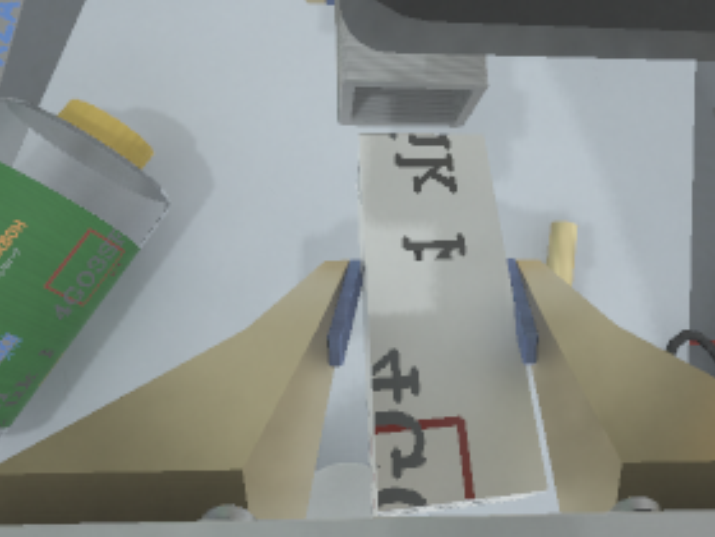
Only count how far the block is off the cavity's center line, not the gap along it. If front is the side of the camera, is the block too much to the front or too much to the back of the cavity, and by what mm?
Too much to the front, 10.3 mm.
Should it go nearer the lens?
No
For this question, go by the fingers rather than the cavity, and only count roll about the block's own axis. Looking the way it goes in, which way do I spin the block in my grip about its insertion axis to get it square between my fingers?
Counterclockwise
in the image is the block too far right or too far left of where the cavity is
too far right
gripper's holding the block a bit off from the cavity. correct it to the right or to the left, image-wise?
to the left
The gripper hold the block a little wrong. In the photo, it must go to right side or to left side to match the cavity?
Left side
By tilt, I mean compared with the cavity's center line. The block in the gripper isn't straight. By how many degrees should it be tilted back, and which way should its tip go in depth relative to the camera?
16°, tip toward the camera
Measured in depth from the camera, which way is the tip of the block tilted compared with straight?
Away from the camera
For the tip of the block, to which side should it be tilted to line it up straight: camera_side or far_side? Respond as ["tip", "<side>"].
["tip", "camera_side"]
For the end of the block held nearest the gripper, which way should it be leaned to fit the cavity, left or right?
left
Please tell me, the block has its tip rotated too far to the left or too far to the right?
Too far to the left.
